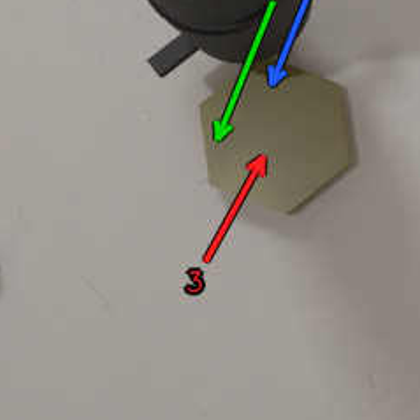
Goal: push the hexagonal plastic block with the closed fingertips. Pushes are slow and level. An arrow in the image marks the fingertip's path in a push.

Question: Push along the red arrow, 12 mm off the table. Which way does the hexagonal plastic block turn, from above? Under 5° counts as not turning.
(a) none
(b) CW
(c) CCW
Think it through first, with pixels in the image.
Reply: The push goes from [206, 259] to [262, 158].
In the image, it goes mostly up.
The center of mass is at [276, 135].
The push's line passes through the center of mass.
Pushing up, through the center of mass, slides it with almost no turn.
Answer: a
